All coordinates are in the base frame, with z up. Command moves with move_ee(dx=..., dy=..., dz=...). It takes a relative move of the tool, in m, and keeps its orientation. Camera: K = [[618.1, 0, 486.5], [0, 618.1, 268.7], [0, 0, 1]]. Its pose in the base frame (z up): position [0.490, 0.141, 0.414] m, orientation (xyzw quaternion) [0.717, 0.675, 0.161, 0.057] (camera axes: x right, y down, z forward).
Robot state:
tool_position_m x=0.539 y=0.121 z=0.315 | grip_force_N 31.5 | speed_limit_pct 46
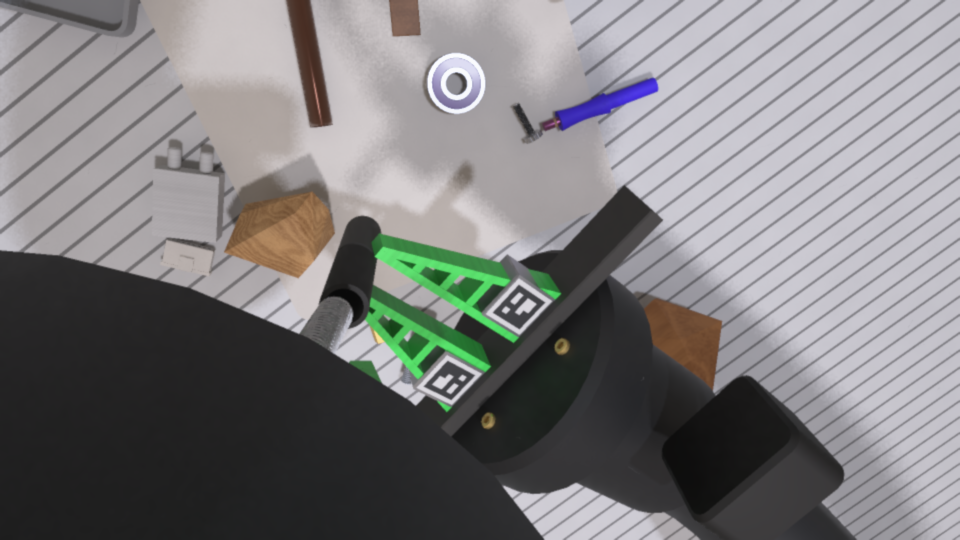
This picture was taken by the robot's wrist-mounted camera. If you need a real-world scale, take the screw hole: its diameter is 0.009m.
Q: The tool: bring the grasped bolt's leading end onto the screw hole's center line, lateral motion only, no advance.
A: move_ee(dx=0.001, dy=0.001, dz=0.000)
